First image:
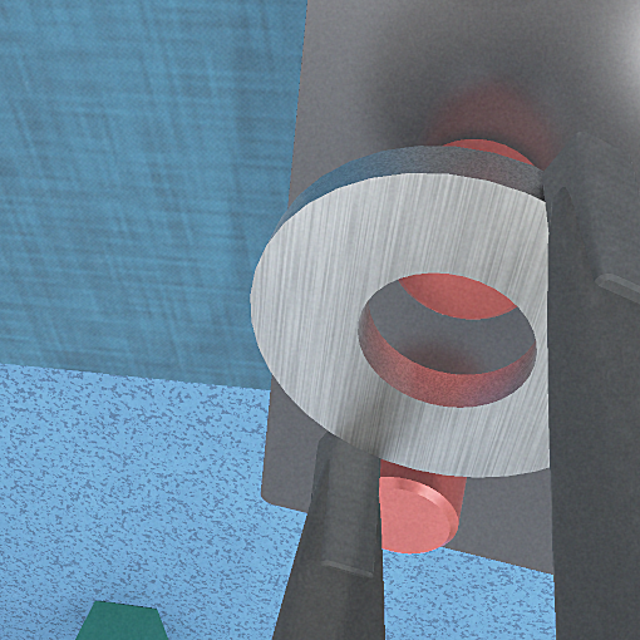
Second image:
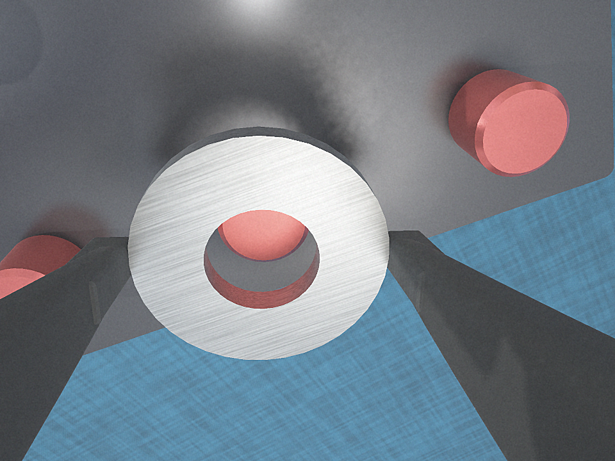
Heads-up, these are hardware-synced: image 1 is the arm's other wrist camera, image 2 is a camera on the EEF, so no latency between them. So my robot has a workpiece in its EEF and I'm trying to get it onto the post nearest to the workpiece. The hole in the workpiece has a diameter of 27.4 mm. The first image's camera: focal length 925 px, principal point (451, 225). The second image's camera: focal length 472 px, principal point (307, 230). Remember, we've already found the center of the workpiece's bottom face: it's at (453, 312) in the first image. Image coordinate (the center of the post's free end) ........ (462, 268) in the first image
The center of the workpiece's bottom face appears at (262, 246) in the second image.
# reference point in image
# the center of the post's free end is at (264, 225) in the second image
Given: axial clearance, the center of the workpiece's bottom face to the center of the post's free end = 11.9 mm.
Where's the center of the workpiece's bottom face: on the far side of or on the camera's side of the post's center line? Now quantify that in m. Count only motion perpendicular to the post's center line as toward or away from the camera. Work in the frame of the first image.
0.0007 m to the camera's side
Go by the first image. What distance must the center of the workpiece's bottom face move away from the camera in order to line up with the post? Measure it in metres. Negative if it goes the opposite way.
0.0007
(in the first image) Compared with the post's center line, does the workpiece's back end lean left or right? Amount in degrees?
0°
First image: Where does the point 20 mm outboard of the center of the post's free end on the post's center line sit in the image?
(443, 350)
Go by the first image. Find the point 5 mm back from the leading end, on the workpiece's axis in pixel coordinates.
(448, 333)
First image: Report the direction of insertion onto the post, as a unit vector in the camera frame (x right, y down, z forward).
[0.15, -0.58, 0.80]
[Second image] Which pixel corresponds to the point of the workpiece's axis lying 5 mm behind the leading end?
(262, 256)
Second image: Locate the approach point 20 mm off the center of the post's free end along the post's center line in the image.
(265, 263)
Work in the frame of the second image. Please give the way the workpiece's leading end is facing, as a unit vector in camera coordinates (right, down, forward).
[-0.09, -0.46, 0.88]
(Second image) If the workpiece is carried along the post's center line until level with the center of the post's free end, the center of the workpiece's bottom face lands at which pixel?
(261, 225)
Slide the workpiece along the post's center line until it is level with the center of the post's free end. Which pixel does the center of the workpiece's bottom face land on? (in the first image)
(464, 265)
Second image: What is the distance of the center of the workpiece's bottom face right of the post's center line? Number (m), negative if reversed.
-0.0007
